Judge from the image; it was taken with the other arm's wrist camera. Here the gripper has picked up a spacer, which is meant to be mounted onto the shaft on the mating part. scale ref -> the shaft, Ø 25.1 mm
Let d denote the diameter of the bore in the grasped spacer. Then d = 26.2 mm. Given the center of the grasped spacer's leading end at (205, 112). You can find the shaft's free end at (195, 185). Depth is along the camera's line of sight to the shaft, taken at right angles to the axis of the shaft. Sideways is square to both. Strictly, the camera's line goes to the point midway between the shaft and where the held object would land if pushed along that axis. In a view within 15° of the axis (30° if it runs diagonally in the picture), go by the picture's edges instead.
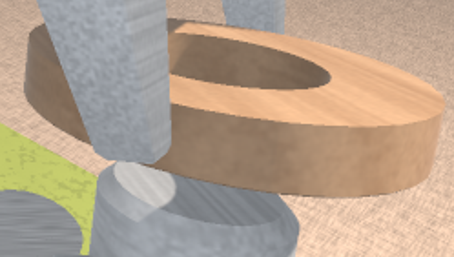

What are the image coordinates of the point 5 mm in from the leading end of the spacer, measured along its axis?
(210, 75)
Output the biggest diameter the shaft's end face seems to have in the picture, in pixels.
175 px
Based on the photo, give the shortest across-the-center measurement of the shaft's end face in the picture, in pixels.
61 px
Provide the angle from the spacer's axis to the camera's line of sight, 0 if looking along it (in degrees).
73°
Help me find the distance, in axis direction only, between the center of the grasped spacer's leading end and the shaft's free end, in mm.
10.4 mm
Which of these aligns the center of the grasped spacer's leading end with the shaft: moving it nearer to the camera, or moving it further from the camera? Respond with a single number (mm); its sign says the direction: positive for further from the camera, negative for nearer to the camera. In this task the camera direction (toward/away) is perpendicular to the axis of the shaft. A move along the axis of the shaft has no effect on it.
0.0
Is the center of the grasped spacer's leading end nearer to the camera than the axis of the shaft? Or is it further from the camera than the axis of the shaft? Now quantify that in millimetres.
0.0 mm
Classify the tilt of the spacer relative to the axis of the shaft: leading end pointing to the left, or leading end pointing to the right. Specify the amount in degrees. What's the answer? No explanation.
0°
